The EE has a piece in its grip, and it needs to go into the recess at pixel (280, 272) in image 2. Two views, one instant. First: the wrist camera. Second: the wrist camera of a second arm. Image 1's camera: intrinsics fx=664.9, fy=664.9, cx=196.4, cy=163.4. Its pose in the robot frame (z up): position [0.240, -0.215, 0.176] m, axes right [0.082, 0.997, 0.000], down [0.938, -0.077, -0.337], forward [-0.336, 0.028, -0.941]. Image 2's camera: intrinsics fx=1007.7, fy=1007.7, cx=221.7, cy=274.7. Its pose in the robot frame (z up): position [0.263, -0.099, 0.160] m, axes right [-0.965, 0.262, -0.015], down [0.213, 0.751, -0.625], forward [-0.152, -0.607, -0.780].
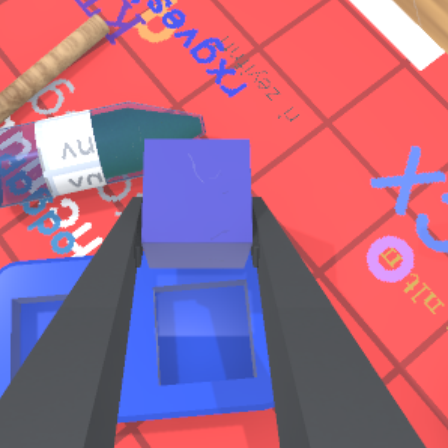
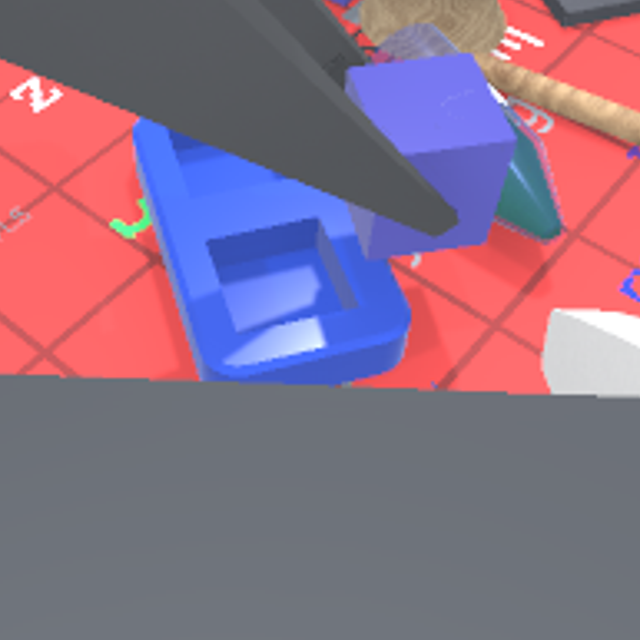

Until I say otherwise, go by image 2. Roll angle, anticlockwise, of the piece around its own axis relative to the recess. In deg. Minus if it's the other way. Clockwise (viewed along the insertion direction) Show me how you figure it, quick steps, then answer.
Across its leading end, its midline runs from [350, 215] to [465, 199]
Matched to the recess, that would run from [351, 219] to [463, 196]
So it's rolled about 5° clockwise
So: -5
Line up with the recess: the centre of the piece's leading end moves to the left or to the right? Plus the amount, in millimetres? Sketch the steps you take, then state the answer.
Leading end at [407, 207], recess at [280, 272]
Gap along the axis ≈ 11.2 mm
Pushed straight in, it lands at [400, 247]
Its miss has a component of 116.3 px to the right
Scale that way ≈ 5.29 px/mm
Offset = 116.3 / 5.29 = 22.0 mm
So: Left, 22.0 mm
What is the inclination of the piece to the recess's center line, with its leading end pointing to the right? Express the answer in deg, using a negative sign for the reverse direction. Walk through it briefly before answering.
Leading end at [407, 207]
20 mm back along its center line: [424, 126]
If it were straight, that would be at [423, 126]
The difference has a component of 1.4 px to the right
At about 6.05 px/mm, that's 1.4 / 6.05 = 0.2 mm
Its upper end leans asin(0.2 / 20) = 1° that way, so its leading end points to the left
So: -1
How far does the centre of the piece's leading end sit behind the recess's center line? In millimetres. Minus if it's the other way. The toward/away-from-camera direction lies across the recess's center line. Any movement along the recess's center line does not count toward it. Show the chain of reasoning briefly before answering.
Leading end at [407, 207], recess at [280, 272]
Gap along the axis ≈ 11.2 mm
Pushed straight in, it lands at [400, 247]
Its miss has a component of 39.5 px away from the viewer
Scale that way ≈ 4.04 px/mm
Offset = 39.5 / 4.04 = 9.8 mm
So: 9.8
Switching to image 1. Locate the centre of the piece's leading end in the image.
[196, 222]
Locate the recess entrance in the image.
[203, 331]
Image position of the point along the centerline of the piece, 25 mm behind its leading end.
[197, 190]
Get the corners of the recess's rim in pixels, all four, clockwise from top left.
[152, 286], [246, 279], [257, 377], [158, 385]
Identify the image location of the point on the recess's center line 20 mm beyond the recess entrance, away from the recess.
[204, 321]
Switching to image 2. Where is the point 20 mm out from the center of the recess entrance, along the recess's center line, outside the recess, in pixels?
[283, 200]
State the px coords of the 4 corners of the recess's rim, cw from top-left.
[204, 240], [319, 216], [359, 306], [237, 335]
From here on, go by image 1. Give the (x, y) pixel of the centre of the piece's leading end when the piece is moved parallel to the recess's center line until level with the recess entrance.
[196, 233]
